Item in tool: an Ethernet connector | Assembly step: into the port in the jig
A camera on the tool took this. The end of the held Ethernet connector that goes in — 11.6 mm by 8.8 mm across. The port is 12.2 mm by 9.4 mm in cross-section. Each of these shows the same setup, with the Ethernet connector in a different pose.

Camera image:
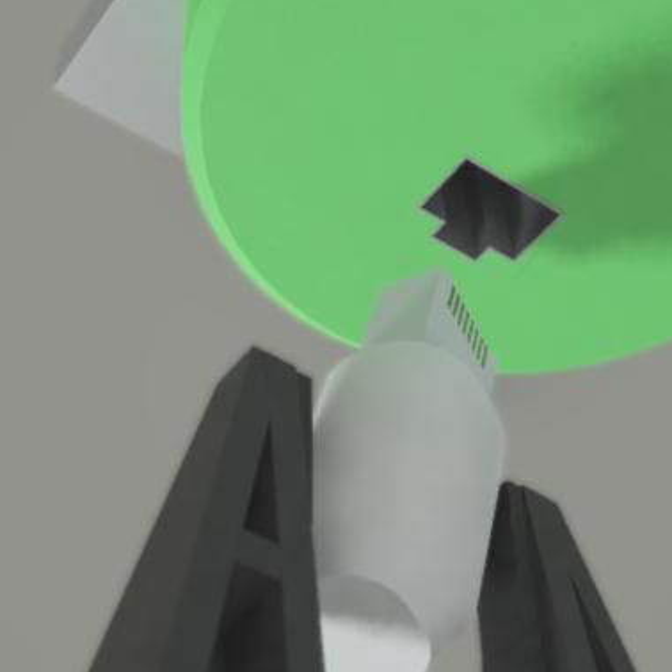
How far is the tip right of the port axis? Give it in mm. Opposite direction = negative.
-6
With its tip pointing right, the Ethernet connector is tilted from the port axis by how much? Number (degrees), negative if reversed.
12
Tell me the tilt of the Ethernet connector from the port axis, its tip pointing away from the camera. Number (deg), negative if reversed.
12
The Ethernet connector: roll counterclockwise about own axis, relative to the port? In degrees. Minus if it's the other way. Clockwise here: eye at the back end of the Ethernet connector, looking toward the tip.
-24
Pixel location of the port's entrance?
(490, 210)
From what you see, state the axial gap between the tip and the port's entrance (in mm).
16 mm

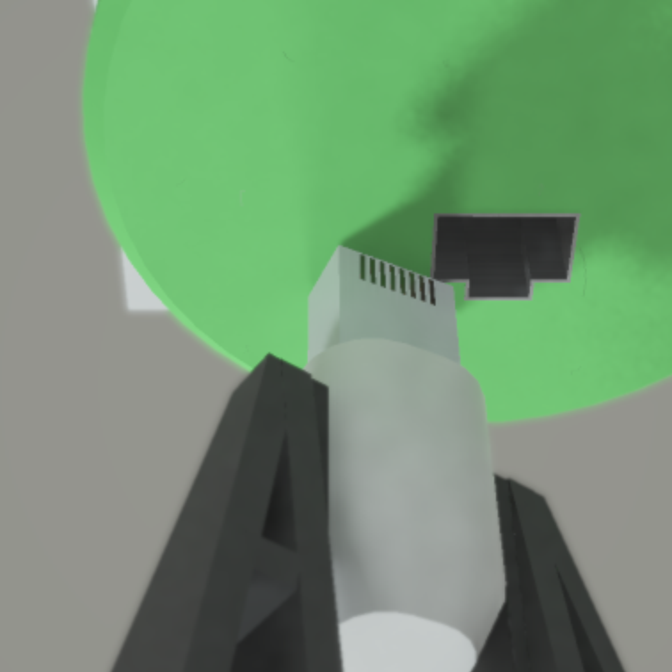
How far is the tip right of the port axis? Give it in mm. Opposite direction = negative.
-11
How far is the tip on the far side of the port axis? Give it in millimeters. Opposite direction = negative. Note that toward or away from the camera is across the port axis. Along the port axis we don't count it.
3
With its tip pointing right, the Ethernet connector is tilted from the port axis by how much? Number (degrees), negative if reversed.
0
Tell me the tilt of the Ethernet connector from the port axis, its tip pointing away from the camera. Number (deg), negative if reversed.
0
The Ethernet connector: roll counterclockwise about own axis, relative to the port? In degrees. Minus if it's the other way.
-24
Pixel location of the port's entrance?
(503, 248)
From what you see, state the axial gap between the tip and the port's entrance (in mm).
0 mm

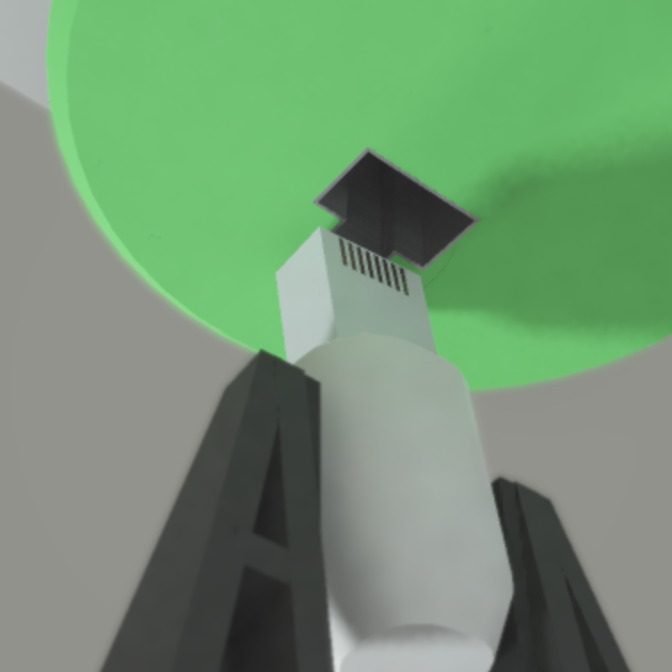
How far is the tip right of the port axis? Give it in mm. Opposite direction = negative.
-4
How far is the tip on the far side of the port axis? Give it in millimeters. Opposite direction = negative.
6
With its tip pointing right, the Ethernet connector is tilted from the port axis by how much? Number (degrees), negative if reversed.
-8
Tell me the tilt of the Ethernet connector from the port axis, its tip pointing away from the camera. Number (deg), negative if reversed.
-2
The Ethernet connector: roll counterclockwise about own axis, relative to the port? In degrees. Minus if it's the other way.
1
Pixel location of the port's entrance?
(396, 211)
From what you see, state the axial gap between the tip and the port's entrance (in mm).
2 mm

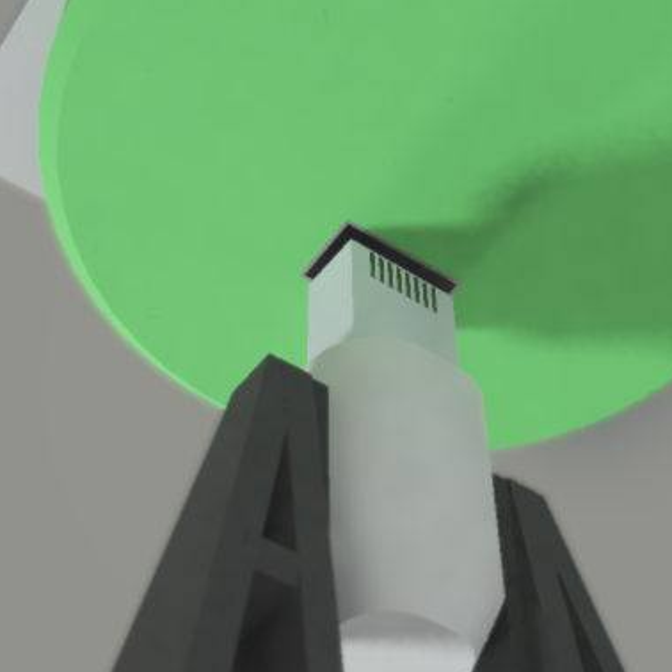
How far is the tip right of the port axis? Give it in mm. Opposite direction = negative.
0
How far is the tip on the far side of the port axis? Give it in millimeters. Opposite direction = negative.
0
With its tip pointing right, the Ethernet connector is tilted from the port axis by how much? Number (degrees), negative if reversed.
-2
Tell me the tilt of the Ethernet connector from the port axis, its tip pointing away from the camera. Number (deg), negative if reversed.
-1
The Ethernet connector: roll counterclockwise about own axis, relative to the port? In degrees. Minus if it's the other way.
-2
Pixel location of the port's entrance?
(380, 279)
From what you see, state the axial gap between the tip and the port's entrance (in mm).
1 mm

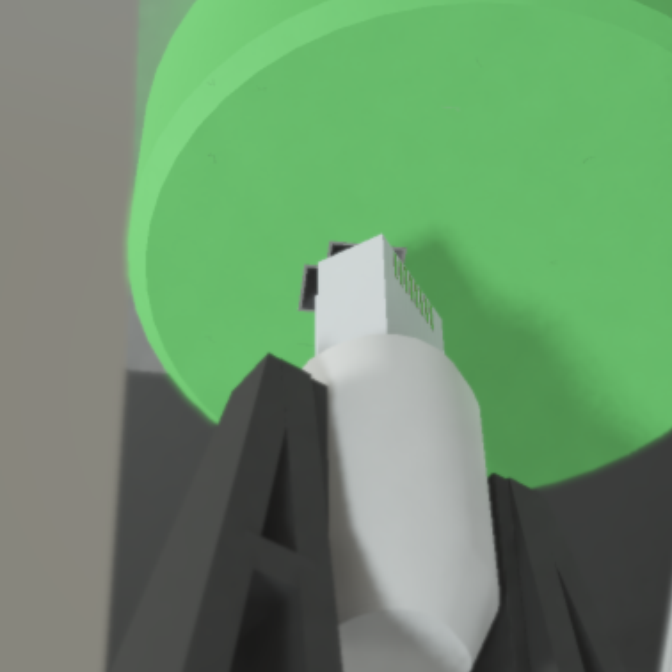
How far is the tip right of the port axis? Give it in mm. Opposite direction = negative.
2
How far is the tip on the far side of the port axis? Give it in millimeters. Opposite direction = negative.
-12
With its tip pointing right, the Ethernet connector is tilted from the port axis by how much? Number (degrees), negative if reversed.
0
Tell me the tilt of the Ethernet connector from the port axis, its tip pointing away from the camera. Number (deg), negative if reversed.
0
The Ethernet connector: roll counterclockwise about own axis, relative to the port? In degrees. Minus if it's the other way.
36
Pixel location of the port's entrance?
(359, 292)
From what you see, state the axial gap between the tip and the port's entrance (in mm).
14 mm

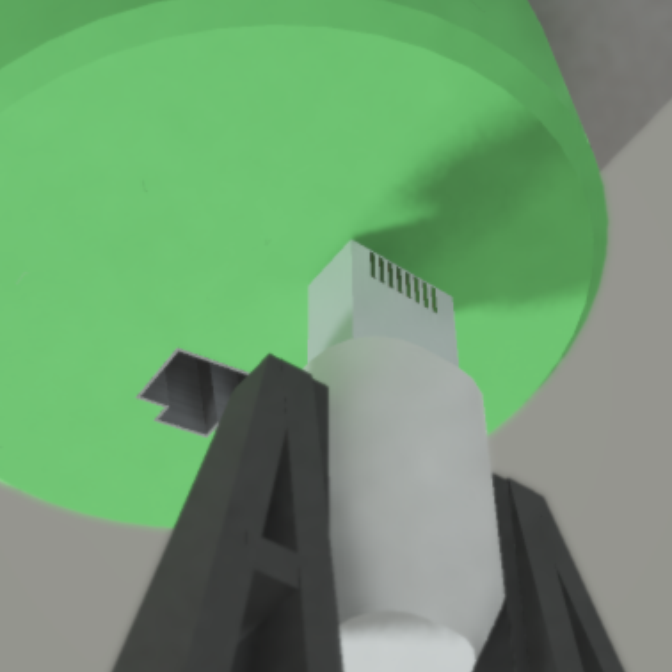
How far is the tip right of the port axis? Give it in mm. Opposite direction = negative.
17
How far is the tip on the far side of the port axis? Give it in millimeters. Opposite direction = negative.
-11
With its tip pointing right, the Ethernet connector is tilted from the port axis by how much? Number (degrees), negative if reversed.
8
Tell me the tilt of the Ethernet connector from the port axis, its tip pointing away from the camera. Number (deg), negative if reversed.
6
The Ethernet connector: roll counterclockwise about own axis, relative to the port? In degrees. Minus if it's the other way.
-1
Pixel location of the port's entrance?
(213, 392)
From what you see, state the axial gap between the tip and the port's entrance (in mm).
1 mm

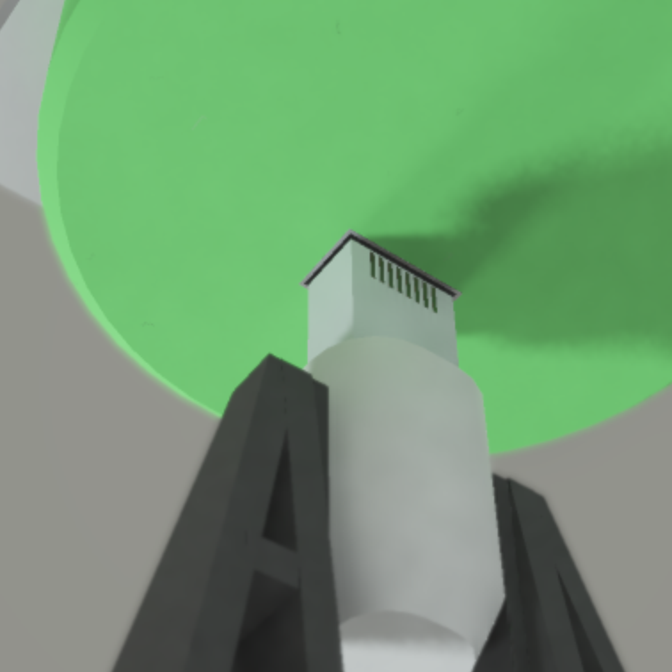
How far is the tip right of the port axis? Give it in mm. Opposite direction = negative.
0
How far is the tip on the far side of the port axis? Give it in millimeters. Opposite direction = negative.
0
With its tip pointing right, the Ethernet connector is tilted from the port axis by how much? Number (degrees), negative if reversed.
0
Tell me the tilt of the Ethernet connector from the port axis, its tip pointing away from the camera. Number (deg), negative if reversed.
0
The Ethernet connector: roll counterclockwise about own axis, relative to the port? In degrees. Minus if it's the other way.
0
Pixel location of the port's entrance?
(380, 288)
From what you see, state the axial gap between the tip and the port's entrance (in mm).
0 mm
